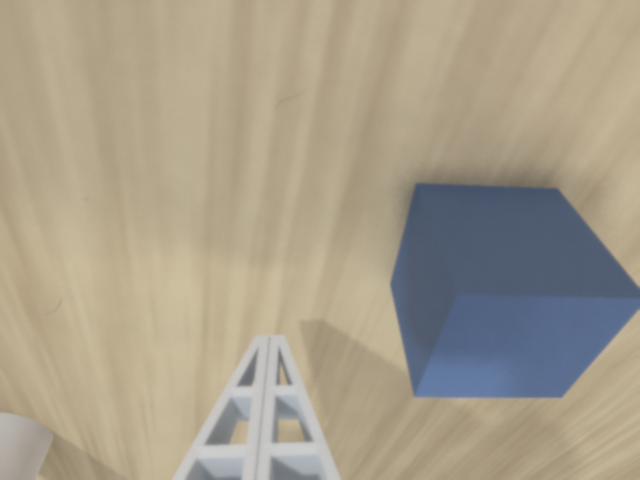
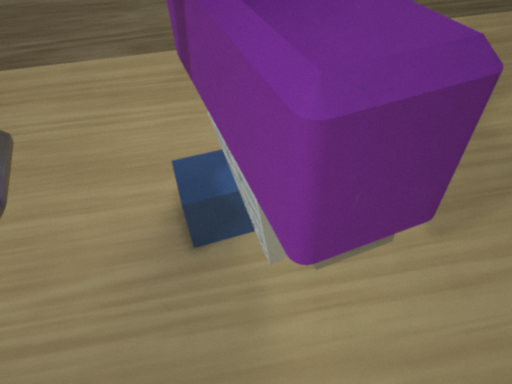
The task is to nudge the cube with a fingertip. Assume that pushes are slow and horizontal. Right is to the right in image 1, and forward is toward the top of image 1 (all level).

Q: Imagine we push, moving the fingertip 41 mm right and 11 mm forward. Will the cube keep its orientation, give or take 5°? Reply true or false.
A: true

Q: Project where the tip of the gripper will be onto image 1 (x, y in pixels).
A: (449, 307)

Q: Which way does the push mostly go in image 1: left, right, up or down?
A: right

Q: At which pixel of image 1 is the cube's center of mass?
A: (488, 289)
